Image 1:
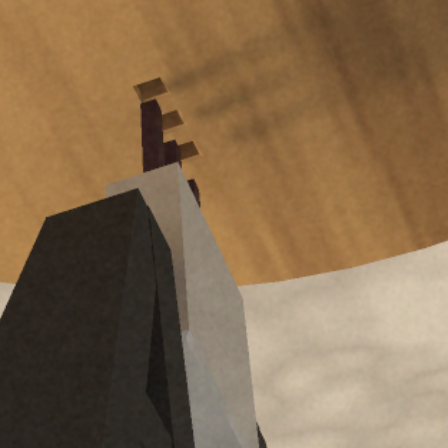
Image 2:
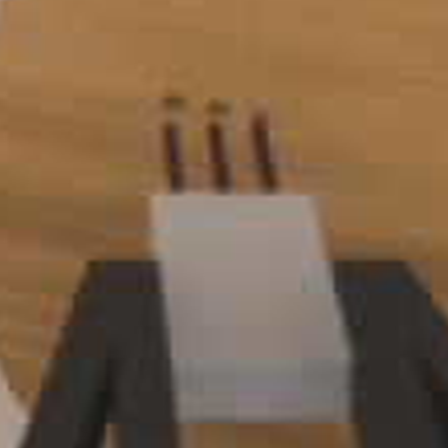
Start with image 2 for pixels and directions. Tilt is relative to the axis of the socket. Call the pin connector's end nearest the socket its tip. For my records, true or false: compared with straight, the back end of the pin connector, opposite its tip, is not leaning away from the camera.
True
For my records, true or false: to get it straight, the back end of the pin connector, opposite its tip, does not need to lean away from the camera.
False
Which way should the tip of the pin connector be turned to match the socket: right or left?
Right
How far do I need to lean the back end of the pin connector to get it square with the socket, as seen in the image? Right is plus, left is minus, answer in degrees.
-14°
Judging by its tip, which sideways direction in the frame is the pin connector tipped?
Left
